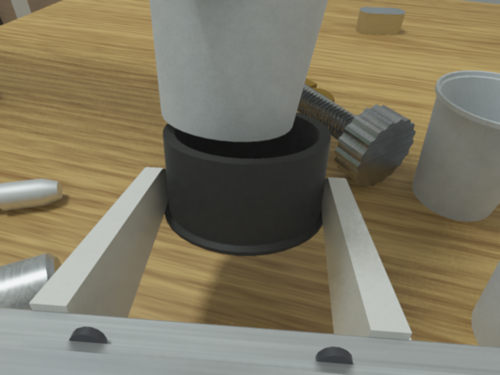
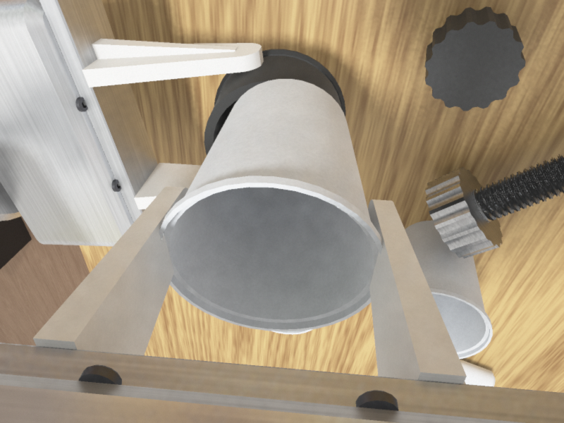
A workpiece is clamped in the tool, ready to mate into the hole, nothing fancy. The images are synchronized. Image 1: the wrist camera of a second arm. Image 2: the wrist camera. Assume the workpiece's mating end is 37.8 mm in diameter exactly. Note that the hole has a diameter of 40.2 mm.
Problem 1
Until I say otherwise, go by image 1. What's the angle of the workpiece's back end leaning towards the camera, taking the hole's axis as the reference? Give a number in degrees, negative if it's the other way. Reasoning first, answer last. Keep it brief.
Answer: Leading end at (228, 115)
20 mm back along its center line: (234, 42)
If it were straight, that would be at (228, 42)
The difference has a component of 0.3 px nearer to the camera
At about 0.53 px/mm, that's 0.3 / 0.53 = 0.6 mm
Its back end leans asin(0.6 / 20) = 2° that way, so its leading end points further from the camera
Answer: 2

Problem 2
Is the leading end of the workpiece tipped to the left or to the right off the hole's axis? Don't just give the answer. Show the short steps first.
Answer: Leading end at (228, 115)
20 mm back along its center line: (234, 42)
If it were straight, that would be at (228, 42)
The difference has a component of 6.3 px to the right
At about 3.78 px/mm, that's 6.3 / 3.78 = 1.7 mm
Its back end leans asin(1.7 / 20) = 5° that way, so its leading end points to the left
Answer: left

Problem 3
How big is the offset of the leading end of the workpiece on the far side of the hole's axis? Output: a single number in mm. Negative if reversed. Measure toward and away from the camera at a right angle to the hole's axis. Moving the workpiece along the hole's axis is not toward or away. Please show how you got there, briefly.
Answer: Image 1: leading end at (228, 115), hole at (247, 129)
Image 2: leading end at (287, 134), hole at (273, 148)
Let g be the gap along the axis, d the offset away from image 1's camera, and s the offset to the right in image 1
s ≈ -5.4 mm
In image 1 it looks 3.9 mm out along the axis: 0.94 g + 0.34 d + 0.01 s = 3.9
In image 2 it looks 3.5 mm across the axis (right is positive): 0.93 d + 0.36 s = 3.5
Solving: g = 2.1 mm, d = 5.9 mm
Answer: 5.9
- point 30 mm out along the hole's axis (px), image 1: (250, 11)
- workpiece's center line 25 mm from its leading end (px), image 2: (280, 185)
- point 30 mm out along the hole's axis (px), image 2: (263, 204)
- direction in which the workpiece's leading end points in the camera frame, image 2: [0.09, -0.68, 0.73]
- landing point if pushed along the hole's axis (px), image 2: (287, 131)
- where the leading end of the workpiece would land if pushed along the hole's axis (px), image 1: (228, 121)
